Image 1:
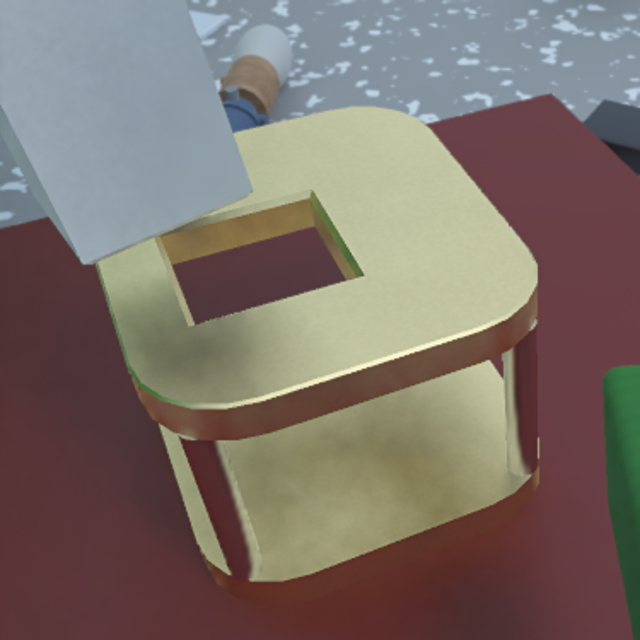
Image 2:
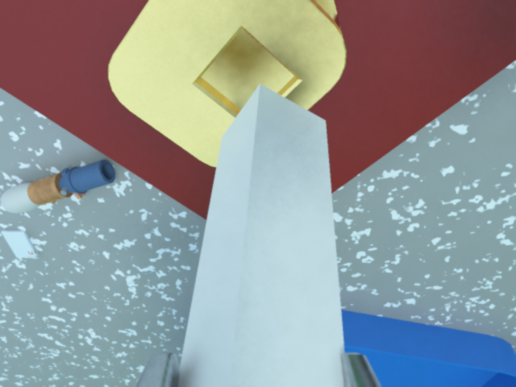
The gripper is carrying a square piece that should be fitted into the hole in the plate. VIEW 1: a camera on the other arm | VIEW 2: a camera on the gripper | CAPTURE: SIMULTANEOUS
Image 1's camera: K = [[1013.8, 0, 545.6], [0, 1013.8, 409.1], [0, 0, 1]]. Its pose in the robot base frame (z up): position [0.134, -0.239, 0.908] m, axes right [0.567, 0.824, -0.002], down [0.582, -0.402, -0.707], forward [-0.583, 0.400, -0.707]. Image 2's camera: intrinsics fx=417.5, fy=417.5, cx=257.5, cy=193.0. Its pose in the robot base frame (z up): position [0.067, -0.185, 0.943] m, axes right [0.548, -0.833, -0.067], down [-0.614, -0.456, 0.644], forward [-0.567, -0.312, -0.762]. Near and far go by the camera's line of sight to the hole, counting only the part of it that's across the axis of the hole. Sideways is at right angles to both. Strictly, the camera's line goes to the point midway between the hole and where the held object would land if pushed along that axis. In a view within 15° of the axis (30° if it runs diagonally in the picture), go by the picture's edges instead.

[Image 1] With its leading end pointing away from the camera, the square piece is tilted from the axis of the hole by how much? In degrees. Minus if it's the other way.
-4.7
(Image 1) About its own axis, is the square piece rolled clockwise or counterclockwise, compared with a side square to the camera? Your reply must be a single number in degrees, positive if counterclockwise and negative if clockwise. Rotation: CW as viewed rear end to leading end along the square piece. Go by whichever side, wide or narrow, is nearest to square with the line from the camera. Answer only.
+8.6
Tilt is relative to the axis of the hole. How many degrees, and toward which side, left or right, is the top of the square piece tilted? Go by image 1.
5.4 degrees, left
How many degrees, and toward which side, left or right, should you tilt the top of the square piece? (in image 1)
5.4 degrees, right
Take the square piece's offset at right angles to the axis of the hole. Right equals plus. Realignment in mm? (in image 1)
12.1 mm
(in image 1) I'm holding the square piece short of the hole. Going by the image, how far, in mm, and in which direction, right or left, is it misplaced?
12.1 mm, left
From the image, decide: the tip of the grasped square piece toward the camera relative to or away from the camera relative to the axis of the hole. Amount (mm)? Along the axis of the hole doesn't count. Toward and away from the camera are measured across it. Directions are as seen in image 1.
0.5 mm toward
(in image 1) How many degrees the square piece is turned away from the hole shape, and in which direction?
9.7° counterclockwise
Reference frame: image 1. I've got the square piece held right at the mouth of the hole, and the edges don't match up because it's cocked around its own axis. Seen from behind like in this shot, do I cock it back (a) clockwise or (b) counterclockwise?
a
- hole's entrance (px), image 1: [255, 252]
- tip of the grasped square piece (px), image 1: [144, 200]
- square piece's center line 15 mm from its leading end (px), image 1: [96, 92]
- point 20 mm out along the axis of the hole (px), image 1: [223, 125]
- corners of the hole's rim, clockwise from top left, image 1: [158, 231], [308, 193], [356, 273], [193, 321]
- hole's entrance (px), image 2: [246, 82]
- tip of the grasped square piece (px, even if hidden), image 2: [272, 126]
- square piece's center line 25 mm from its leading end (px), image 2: [269, 187]
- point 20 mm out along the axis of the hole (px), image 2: [239, 114]
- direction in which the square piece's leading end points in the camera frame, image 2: [0.06, -0.73, 0.68]
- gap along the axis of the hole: 12.0 mm
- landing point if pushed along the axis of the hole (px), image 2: [274, 107]
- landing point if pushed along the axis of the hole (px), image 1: [168, 274]
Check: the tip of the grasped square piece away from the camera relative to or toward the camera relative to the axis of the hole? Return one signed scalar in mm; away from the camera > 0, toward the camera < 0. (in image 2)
+7.2
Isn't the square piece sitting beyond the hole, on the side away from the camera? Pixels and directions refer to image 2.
Yes
